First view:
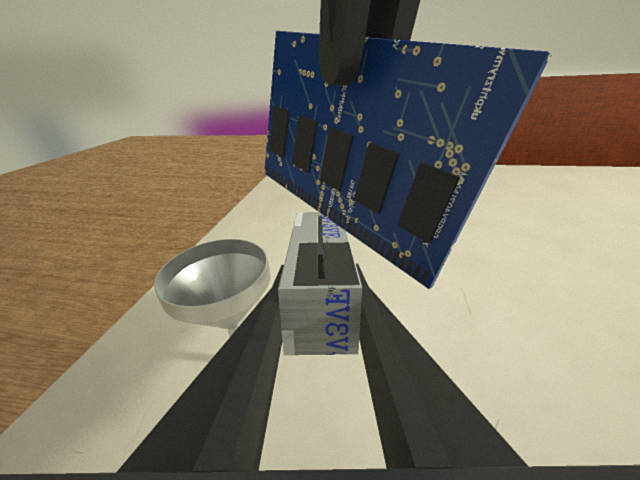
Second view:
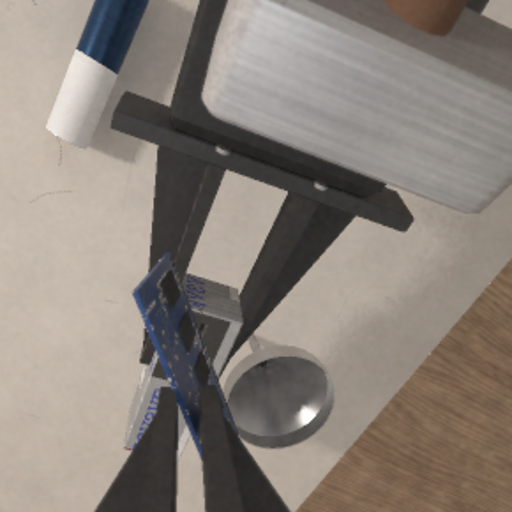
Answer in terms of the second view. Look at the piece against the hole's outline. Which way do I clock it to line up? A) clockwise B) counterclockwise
A

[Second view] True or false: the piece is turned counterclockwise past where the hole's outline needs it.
True

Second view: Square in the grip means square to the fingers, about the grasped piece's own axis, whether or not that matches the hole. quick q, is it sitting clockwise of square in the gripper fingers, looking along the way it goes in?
no

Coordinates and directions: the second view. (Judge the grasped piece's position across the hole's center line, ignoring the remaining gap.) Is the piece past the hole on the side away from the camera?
No

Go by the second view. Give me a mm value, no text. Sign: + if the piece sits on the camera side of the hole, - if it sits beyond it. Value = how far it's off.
39

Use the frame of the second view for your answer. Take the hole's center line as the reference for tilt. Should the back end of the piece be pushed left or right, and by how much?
Right, 8°

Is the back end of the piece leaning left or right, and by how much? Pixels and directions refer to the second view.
Left, 8°

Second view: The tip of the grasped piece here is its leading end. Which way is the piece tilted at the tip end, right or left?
Right

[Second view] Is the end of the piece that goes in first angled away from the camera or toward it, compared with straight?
away

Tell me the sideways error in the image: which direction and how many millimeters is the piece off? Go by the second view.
Right, 11 mm

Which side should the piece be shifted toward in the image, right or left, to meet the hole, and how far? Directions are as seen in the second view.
Left, 11 mm

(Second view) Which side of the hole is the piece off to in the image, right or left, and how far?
Right, 11 mm
